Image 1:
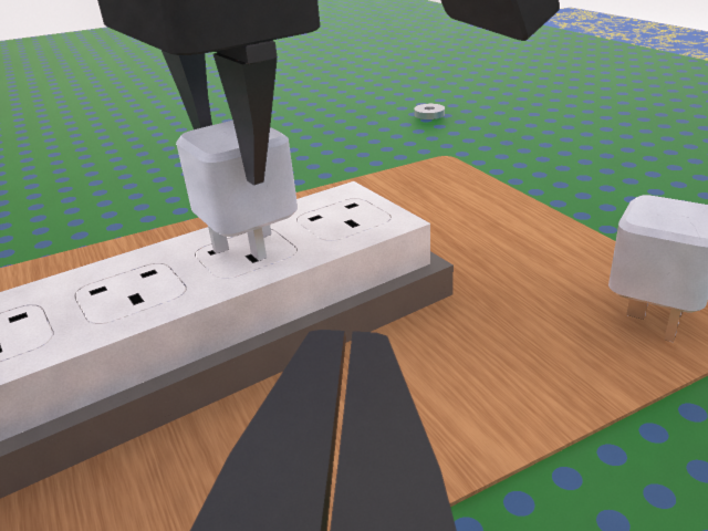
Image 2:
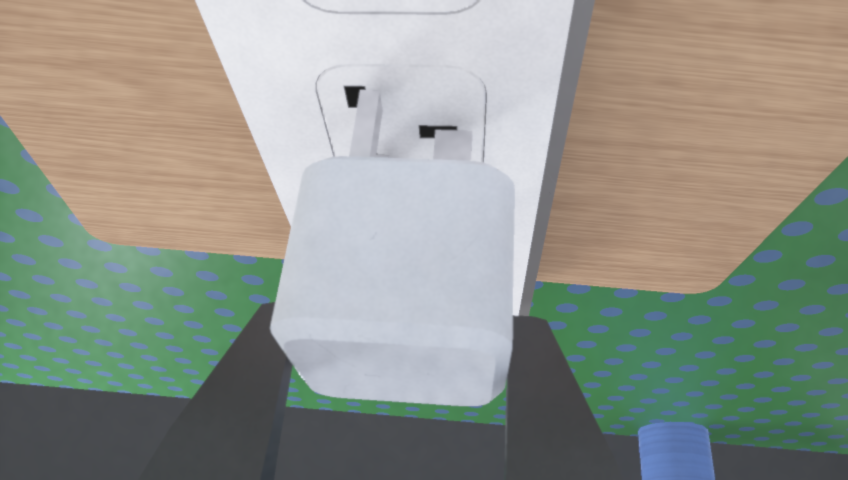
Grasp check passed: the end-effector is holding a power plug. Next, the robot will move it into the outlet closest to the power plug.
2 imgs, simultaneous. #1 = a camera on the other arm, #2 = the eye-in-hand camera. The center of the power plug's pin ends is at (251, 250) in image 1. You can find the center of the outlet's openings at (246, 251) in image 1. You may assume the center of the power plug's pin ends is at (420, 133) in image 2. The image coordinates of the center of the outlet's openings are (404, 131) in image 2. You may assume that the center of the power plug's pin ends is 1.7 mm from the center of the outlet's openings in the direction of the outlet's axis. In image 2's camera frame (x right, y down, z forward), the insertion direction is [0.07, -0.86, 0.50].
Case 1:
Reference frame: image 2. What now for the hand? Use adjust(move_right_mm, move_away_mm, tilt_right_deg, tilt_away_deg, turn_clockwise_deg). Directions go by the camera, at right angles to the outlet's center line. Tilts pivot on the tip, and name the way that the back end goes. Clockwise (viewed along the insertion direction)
adjust(-3.5, 1.9, 1, -1, 0)
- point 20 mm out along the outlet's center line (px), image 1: (239, 212)
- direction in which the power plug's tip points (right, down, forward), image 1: [0.07, 0.86, 0.50]
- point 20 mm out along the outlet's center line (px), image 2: (397, 206)
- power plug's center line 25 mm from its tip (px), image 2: (409, 231)
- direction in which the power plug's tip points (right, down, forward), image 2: [0.08, -0.87, 0.49]
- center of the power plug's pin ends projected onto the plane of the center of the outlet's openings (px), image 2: (420, 127)
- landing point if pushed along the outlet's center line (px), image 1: (252, 253)
